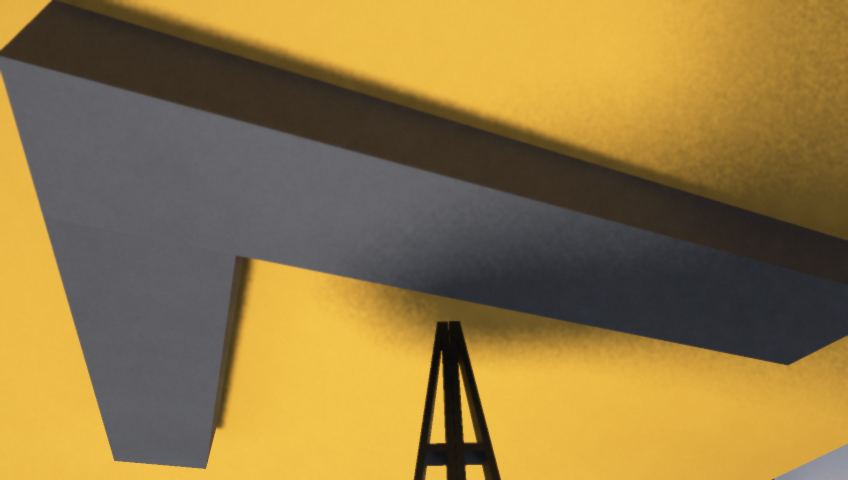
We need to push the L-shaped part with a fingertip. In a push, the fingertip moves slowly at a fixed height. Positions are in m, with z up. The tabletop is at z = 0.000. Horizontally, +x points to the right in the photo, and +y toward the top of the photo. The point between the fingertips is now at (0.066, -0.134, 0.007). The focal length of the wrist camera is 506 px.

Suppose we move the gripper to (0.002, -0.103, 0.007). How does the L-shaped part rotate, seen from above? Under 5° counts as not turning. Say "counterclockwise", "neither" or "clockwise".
neither
